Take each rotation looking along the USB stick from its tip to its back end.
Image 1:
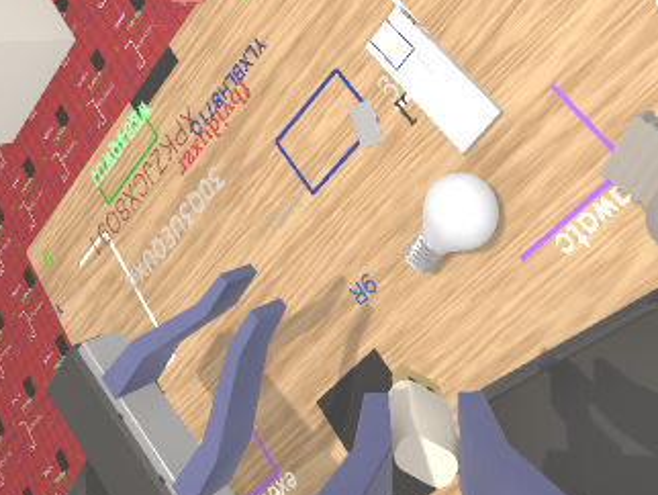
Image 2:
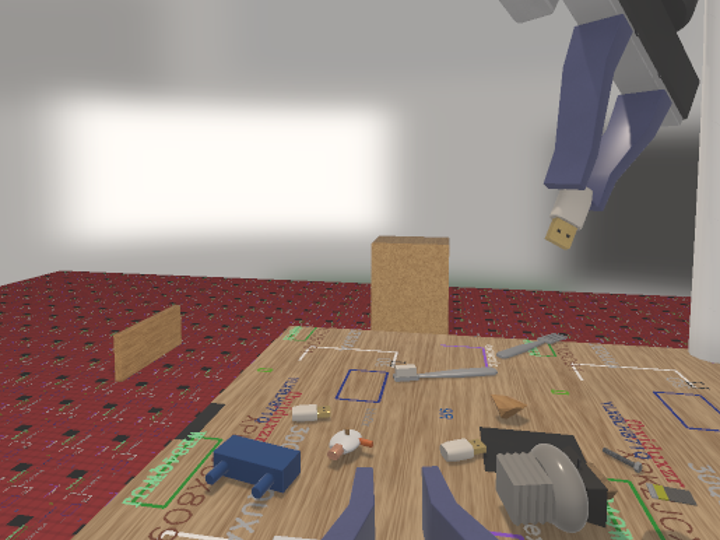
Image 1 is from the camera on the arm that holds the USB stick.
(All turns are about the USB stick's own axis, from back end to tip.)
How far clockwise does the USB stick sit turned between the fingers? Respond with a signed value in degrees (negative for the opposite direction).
-29
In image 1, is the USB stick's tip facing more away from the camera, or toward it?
Away
